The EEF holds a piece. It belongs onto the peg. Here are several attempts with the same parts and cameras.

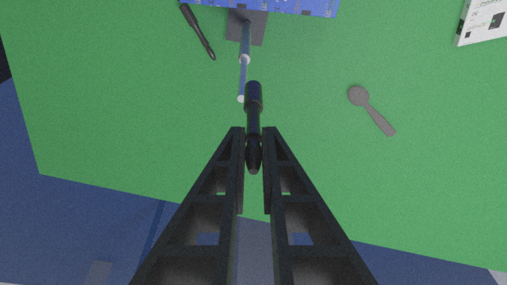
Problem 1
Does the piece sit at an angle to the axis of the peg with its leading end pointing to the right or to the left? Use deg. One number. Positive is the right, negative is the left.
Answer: 0

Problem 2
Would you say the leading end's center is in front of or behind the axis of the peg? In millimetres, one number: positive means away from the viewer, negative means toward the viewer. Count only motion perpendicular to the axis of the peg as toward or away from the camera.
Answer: -9

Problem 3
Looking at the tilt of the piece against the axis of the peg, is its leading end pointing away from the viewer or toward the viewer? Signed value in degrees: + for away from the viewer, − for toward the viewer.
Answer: -1
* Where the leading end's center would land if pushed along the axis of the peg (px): (253, 86)
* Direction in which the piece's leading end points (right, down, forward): [0.00, -0.67, 0.74]

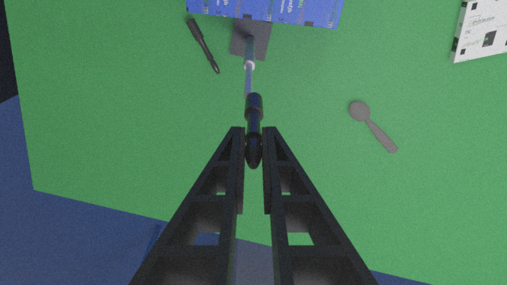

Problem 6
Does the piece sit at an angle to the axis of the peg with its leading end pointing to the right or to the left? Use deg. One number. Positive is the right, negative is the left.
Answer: 0

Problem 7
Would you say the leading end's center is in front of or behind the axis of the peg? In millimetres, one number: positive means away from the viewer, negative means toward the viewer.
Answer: +1

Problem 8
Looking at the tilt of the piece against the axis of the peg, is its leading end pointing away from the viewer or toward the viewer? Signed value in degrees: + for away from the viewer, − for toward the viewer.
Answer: +3
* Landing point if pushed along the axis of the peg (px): (253, 98)
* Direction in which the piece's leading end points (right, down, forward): [0.01, -0.53, 0.85]
